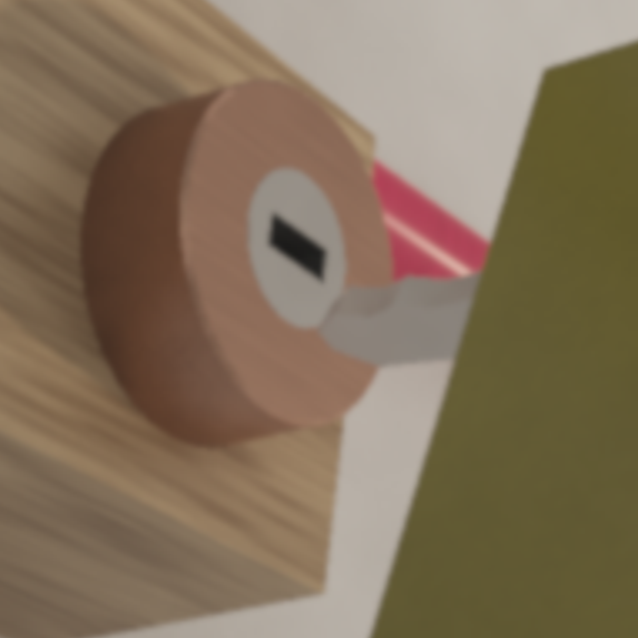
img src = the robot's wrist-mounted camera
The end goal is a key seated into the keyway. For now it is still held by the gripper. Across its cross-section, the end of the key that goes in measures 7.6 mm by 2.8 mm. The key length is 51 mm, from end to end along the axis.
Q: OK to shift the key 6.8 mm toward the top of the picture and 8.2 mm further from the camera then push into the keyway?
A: Not yet. Swing the key's rear end 5° toward the top of the picture and 10° further from the camera, pivoting on its tip. Twist it 17° anticlockwise, as seen from its rear end. Then make that move, and guide it straight in.
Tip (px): [332, 326]
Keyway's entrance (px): [297, 247]
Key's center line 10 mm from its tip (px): [430, 314]
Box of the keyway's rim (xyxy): [267, 211, 327, 283]
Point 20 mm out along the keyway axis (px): [502, 194]
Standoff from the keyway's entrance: 7.2 mm
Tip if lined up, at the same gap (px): [369, 229]
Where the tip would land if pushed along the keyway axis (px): [257, 344]
